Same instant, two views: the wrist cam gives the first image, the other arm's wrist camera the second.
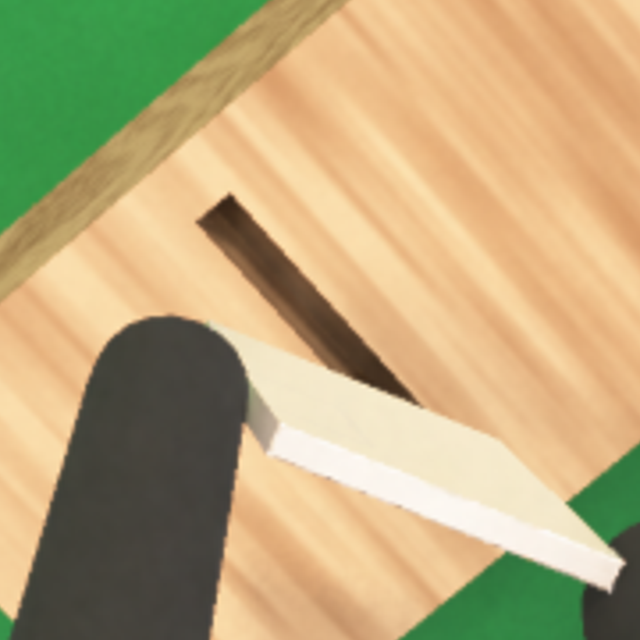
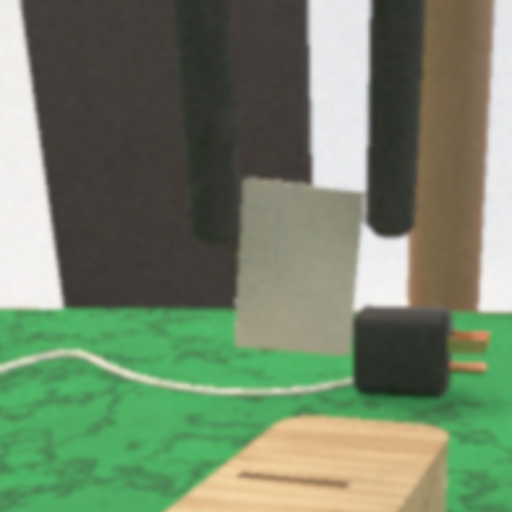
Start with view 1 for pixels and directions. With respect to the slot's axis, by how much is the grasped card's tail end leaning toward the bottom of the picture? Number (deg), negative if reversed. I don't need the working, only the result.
-3

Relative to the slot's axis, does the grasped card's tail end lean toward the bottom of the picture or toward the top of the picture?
Up

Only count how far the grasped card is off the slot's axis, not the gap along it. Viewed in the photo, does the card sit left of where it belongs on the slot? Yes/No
No

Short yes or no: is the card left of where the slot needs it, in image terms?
No

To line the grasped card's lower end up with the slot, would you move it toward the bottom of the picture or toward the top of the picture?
Down

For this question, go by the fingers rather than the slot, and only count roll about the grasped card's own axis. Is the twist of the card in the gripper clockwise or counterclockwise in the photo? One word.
clockwise

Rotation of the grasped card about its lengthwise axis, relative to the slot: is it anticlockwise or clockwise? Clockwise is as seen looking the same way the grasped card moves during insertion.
Anticlockwise

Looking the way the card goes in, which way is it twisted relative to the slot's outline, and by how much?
Counterclockwise, 24°

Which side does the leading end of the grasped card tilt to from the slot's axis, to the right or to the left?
Left

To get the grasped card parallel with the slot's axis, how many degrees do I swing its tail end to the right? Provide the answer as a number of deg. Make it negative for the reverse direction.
-9
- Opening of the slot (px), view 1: [314, 320]
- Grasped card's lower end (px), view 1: [349, 392]
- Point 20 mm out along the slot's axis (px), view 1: [320, 387]
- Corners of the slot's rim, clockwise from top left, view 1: [194, 222], [230, 192], [431, 415], [396, 444]
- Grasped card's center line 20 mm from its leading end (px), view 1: [407, 461]
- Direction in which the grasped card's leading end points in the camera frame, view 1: [-0.22, -0.22, 0.95]
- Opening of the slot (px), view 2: [292, 479]
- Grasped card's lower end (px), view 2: [292, 350]
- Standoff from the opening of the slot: 27 mm
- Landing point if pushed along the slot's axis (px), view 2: [296, 475]
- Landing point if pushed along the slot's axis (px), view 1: [338, 299]

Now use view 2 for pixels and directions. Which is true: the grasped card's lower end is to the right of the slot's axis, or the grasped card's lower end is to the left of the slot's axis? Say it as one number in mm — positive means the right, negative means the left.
1

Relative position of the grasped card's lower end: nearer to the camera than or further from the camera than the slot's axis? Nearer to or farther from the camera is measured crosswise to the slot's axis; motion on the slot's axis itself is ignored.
Further

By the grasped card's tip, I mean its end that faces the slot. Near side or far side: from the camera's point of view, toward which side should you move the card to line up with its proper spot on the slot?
Near side
